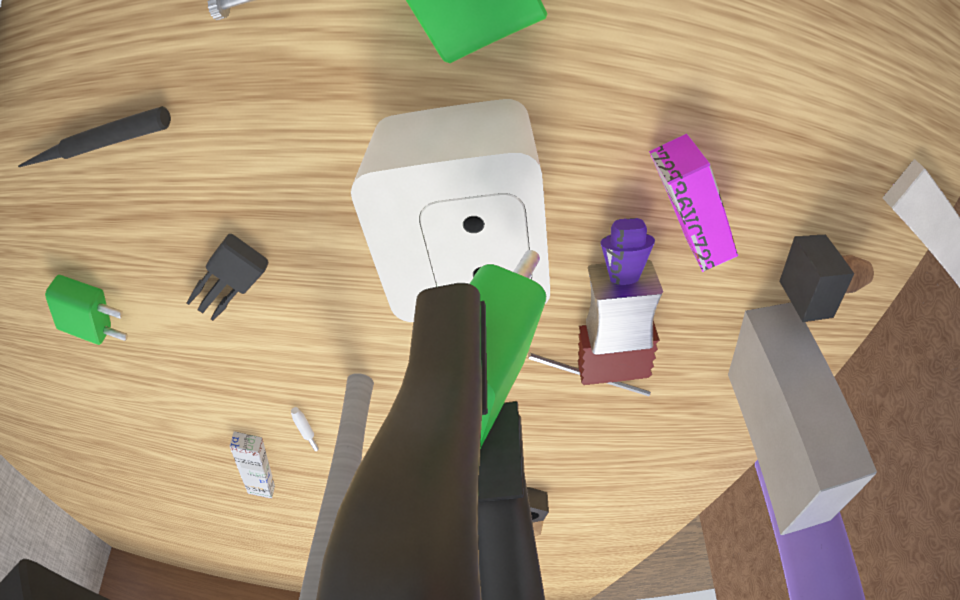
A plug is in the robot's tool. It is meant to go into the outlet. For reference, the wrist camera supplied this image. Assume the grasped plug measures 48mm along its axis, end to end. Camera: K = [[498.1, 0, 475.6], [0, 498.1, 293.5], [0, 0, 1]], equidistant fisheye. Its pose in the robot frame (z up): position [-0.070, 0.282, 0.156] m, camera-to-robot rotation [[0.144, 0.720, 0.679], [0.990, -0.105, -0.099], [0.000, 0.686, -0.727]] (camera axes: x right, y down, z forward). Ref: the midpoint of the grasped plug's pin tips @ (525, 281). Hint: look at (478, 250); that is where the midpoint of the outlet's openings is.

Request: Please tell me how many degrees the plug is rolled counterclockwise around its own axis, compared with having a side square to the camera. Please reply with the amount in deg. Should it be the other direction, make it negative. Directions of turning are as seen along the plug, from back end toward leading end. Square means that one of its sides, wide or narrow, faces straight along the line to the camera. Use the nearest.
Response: 10.2

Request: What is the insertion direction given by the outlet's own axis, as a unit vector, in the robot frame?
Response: [0.00, 0.00, -1.00]

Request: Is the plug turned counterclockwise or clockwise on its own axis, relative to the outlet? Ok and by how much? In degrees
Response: clockwise, 16.8 deg

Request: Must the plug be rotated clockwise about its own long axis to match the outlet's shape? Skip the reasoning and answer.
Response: no

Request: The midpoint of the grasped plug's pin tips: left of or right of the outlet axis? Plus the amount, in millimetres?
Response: right, 13 mm

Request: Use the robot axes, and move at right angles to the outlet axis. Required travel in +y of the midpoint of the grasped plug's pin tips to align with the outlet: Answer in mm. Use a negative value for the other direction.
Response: -13

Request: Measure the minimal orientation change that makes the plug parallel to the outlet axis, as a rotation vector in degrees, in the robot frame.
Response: [-24, 5, 0]

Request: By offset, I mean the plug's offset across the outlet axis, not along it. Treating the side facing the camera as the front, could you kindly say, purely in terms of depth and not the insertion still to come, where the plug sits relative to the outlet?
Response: In front of it

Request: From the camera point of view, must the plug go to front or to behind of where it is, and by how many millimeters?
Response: To behind, 1 mm

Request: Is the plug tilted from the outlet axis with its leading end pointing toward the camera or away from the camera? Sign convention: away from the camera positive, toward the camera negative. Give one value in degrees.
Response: 3.4

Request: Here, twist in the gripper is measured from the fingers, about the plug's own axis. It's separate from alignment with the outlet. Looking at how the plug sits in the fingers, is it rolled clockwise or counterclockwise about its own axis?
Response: clockwise

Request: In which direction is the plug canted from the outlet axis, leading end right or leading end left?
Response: right

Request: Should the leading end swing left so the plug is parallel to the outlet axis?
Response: yes

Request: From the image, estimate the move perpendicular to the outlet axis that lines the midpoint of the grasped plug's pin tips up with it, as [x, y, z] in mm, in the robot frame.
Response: [0.0, -12.8, 0.0]
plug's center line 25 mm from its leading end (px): (488, 344)
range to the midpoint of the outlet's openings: 14.8 cm
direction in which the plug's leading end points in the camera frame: [0.41, -0.61, 0.68]

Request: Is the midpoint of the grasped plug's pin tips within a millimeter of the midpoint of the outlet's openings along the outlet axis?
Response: no
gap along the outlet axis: 16 mm
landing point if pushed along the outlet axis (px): (521, 245)
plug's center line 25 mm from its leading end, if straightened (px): (532, 352)
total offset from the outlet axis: 13 mm
